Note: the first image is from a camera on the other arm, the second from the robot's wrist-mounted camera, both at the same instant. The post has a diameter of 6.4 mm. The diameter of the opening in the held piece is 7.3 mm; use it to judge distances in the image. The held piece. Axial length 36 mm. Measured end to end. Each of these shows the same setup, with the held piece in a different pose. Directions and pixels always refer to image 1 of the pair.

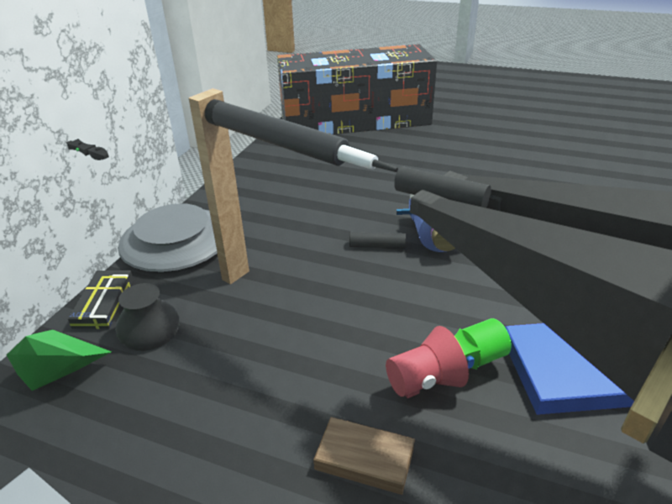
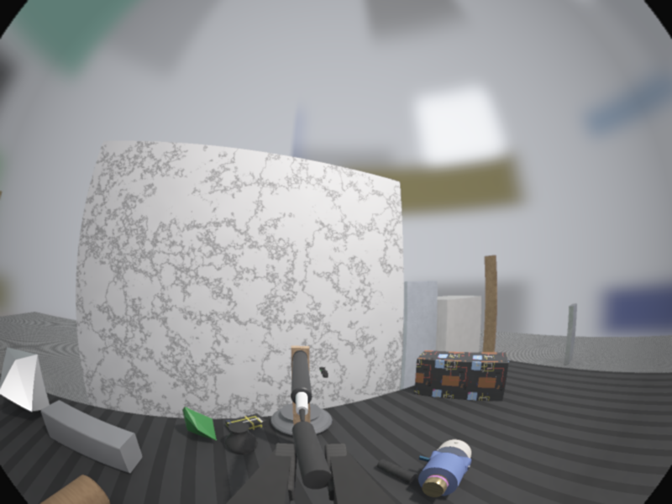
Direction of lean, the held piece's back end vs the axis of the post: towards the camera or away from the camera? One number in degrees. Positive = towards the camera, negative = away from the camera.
-4
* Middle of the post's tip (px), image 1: [396, 170]

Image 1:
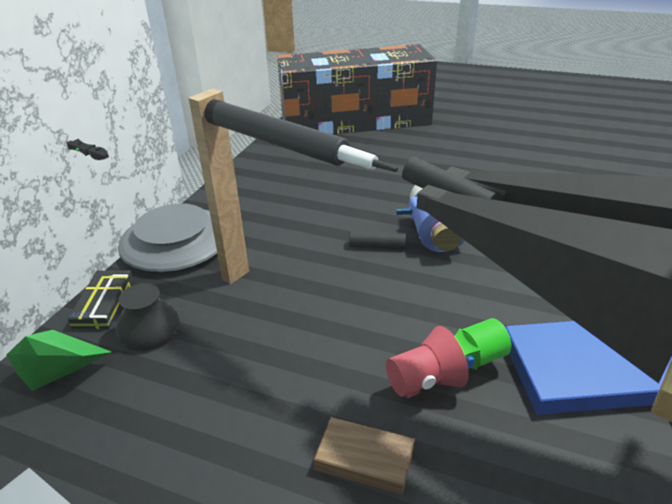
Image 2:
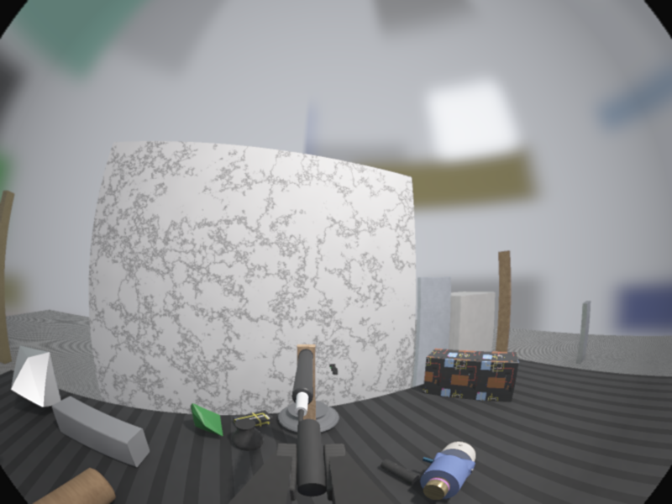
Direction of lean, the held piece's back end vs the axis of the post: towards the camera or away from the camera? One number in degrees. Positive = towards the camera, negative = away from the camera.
-6
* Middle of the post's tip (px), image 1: [396, 170]

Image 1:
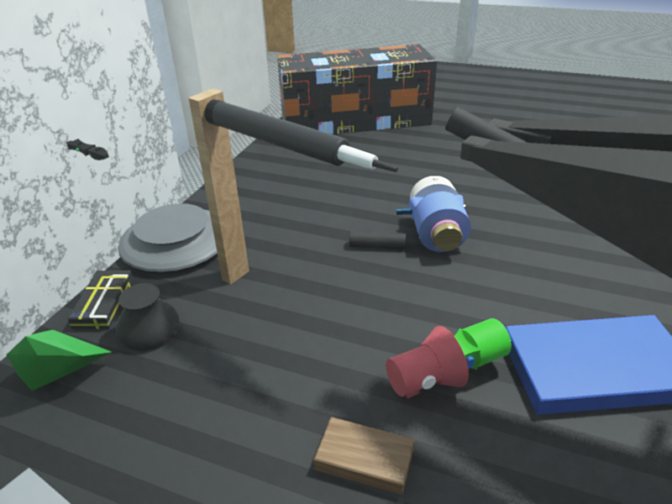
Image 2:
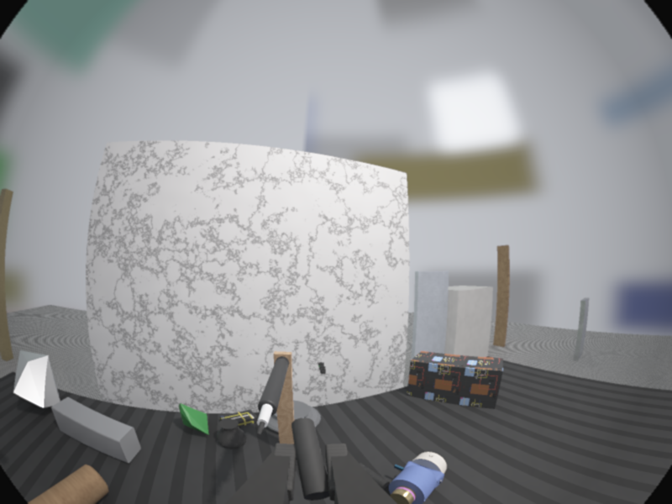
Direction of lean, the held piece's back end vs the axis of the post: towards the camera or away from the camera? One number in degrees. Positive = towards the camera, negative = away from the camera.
-17
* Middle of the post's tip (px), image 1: [396, 170]

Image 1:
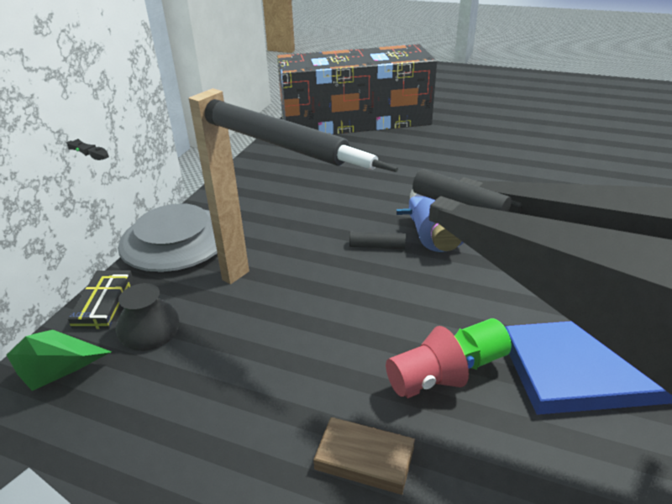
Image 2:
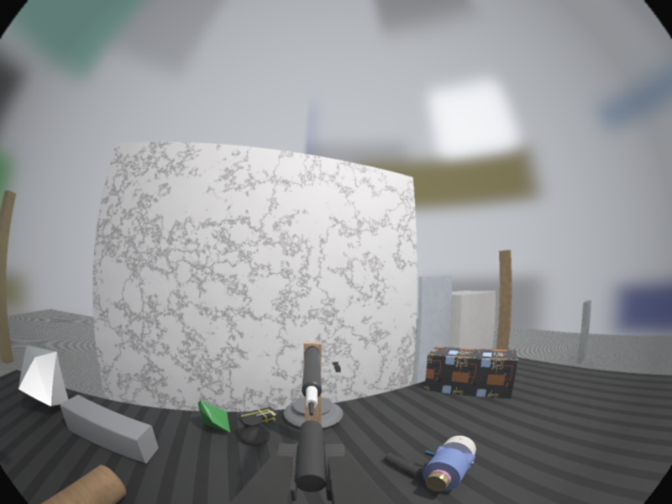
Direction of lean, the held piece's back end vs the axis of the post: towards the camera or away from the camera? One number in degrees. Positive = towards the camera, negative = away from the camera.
0
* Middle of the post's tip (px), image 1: [396, 170]
